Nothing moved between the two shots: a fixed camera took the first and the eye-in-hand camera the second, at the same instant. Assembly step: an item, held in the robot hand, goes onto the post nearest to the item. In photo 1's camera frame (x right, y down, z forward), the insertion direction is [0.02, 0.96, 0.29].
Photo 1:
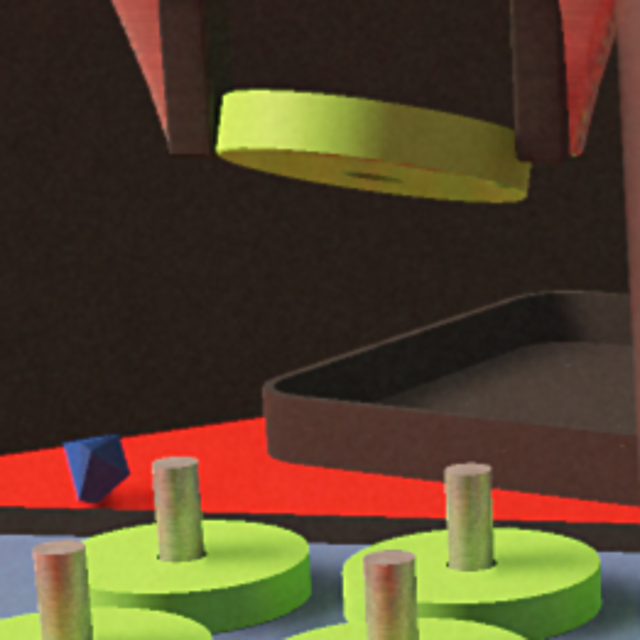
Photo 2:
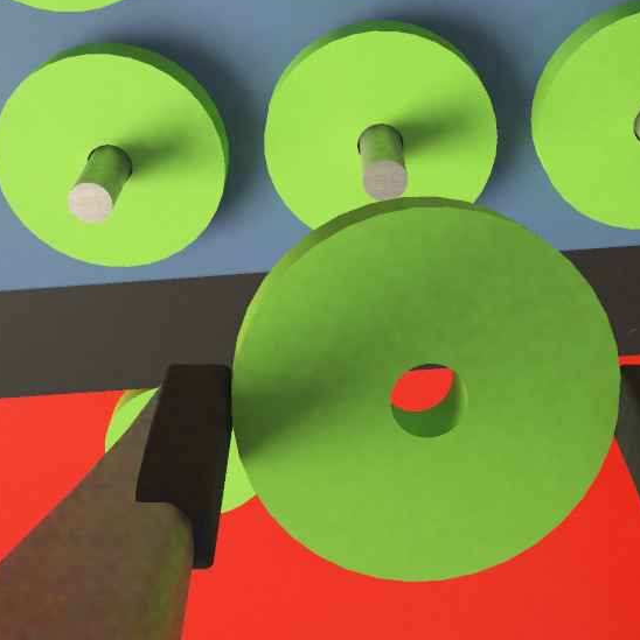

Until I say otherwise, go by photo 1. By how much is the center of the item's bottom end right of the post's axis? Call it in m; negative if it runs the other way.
0.000

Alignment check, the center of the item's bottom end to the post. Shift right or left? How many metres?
0.000 m

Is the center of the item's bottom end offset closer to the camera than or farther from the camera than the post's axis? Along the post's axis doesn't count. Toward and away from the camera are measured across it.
closer

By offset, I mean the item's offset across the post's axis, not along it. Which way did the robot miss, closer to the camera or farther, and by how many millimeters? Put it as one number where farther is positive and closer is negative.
-1 mm

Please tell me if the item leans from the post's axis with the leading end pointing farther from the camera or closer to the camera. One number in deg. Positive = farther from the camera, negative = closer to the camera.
-13

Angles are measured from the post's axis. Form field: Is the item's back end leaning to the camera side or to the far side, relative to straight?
The back end leans 13° to the far side.
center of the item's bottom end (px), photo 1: (372, 177)
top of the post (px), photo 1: (388, 557)
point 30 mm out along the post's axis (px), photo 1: (377, 333)
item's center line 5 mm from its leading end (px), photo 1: (377, 137)
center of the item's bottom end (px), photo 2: (416, 376)
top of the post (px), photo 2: (385, 181)
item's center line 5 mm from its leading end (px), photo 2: (425, 393)
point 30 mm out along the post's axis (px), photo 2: (398, 277)
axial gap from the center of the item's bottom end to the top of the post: 0.050 m
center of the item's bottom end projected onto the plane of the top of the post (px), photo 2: (389, 184)
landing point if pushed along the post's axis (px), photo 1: (391, 558)

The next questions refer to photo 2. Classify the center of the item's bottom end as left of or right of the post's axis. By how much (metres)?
0.001 m right
